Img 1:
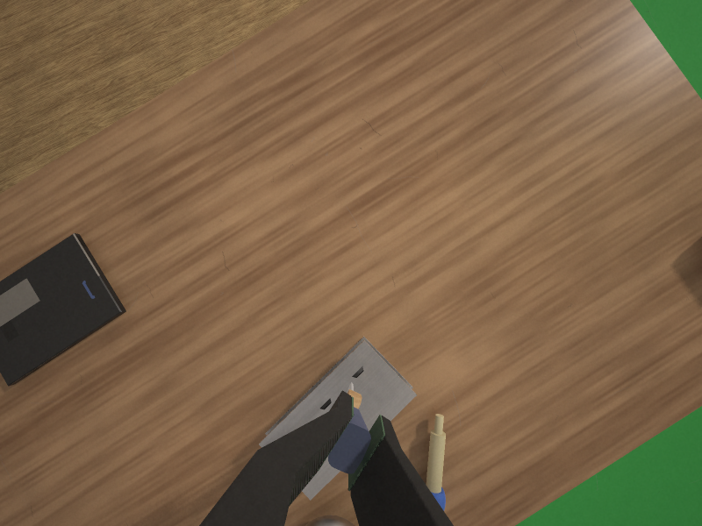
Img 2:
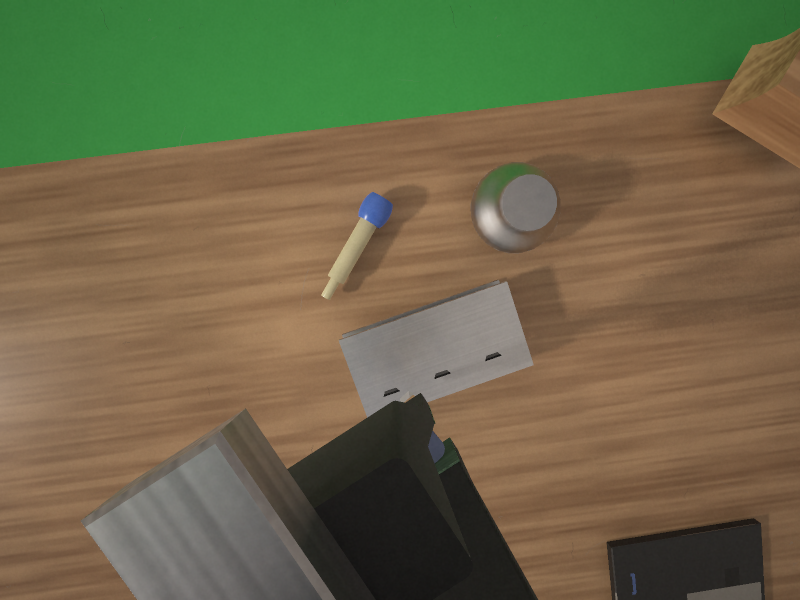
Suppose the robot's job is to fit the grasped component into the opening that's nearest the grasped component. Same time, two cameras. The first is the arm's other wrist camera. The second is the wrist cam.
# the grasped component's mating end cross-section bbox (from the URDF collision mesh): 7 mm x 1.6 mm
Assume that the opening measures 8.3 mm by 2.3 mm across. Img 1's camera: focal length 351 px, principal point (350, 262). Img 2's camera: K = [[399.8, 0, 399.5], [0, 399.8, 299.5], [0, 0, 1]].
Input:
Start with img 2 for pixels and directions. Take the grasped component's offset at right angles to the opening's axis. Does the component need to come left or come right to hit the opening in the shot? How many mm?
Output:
Left, 6.1 mm
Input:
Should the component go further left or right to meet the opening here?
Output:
left
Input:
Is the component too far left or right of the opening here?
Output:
right
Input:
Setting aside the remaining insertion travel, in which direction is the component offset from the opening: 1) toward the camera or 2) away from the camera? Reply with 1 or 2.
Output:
1
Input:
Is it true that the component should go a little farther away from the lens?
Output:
Yes
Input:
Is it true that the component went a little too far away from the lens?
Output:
No
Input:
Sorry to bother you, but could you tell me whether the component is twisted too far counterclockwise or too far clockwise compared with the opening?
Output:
Counterclockwise
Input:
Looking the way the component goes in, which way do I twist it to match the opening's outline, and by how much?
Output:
Clockwise, 22°
